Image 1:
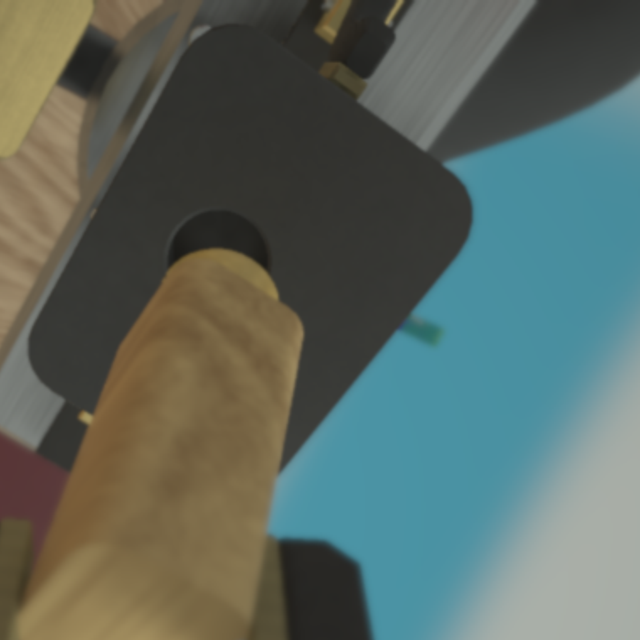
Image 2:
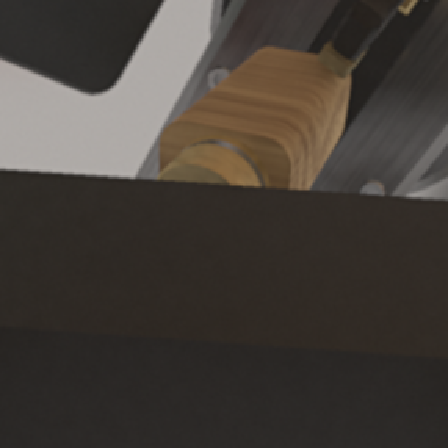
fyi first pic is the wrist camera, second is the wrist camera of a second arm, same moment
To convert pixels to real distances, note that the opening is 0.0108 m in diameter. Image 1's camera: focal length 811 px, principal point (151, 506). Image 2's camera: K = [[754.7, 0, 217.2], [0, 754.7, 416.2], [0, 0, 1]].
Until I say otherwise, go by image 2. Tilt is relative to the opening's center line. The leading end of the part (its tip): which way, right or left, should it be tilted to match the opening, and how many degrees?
Right, 18°
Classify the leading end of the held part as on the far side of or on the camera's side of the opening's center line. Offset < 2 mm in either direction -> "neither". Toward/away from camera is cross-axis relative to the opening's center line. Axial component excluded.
neither
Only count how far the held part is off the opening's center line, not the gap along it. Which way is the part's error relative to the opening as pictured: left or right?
Left
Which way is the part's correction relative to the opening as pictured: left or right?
Right
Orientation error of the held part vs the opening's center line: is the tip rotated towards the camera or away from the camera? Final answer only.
towards
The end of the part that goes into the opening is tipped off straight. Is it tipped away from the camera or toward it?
toward
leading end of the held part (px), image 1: (219, 301)
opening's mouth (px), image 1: (217, 263)
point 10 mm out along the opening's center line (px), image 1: (212, 287)
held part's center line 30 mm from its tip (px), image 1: (143, 566)
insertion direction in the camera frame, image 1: [0.12, -0.49, 0.86]
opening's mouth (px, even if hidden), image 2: (198, 340)
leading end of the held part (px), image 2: (197, 214)
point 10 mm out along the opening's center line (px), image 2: (206, 266)
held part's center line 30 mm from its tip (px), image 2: (285, 110)
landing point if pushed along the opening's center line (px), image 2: (180, 342)
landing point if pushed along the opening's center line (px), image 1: (227, 253)
